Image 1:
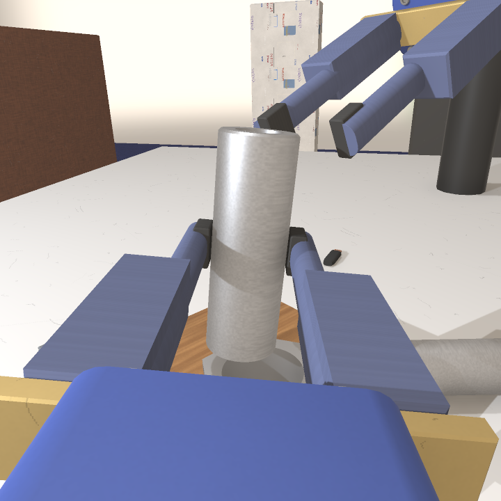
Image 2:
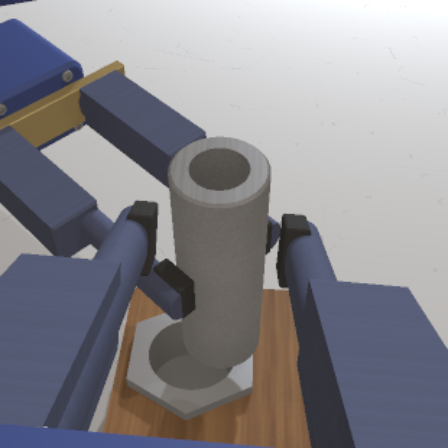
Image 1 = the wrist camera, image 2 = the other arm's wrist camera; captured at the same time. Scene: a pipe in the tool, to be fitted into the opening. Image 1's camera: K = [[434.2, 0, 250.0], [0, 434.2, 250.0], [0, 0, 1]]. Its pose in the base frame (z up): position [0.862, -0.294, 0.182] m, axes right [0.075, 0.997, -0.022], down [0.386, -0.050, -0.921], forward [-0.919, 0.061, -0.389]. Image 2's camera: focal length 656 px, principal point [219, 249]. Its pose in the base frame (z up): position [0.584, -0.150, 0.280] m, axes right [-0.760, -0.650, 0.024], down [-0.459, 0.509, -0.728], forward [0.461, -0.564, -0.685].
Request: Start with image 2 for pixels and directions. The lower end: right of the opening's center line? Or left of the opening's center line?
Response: Right
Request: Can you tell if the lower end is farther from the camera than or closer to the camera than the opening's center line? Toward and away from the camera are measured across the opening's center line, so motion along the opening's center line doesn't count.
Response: Farther
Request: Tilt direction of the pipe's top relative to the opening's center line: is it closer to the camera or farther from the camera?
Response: Closer
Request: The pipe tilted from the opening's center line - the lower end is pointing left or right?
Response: Right
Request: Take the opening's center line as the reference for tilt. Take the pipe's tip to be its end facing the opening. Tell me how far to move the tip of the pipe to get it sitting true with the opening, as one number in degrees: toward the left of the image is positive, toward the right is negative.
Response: 2°
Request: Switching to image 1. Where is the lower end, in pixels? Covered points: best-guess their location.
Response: [240, 342]
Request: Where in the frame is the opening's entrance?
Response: [262, 370]
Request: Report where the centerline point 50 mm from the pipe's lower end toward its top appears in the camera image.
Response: [249, 239]
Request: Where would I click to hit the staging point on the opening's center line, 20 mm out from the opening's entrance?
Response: [262, 333]
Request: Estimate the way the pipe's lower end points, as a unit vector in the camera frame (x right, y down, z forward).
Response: [-0.08, 0.94, 0.33]
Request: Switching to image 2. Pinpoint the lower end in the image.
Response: [221, 334]
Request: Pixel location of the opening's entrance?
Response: [192, 353]
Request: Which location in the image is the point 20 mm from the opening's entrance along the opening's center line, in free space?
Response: [192, 322]
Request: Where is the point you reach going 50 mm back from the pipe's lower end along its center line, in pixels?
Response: [220, 259]
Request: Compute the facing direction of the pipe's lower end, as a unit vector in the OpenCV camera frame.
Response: [0.01, 0.64, 0.77]
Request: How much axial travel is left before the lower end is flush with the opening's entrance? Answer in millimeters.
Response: 10.7 mm
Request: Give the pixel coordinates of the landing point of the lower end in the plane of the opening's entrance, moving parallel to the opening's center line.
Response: [220, 350]
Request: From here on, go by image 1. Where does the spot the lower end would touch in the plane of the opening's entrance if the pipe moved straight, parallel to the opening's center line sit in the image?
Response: [241, 361]
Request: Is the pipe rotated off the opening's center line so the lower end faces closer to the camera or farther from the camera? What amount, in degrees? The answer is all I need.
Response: Closer, 3°
